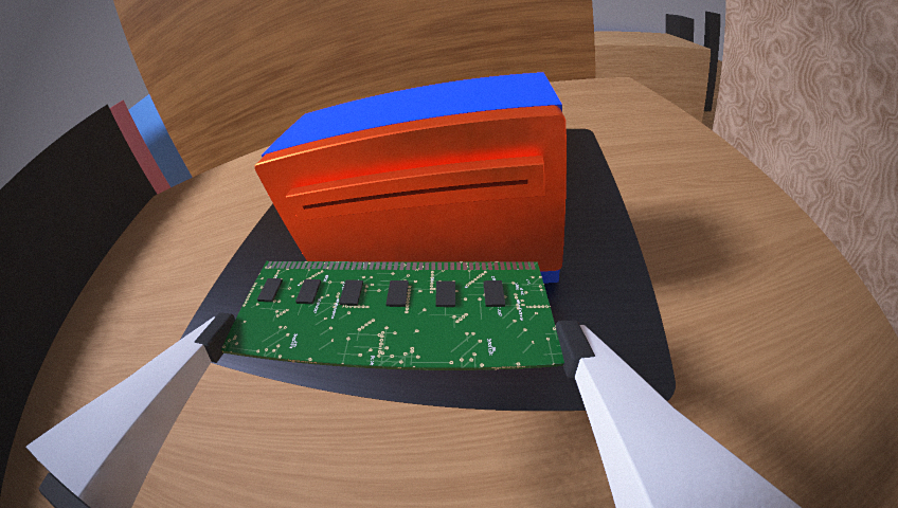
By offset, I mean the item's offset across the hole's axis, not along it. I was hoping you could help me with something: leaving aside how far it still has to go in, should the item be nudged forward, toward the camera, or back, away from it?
forward
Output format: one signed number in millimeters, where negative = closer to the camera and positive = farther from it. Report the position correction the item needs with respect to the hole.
-4.3
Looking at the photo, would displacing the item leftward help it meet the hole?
Yes
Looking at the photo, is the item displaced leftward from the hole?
No
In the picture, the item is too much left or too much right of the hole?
Too much right
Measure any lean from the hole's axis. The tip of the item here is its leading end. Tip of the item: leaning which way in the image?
Left
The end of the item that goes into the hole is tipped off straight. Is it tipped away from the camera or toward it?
away
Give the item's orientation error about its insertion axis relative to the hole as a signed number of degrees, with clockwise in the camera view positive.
11°
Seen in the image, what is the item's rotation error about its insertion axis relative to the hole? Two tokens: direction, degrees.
clockwise 11
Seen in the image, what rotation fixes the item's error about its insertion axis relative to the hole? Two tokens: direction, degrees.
anticlockwise 11
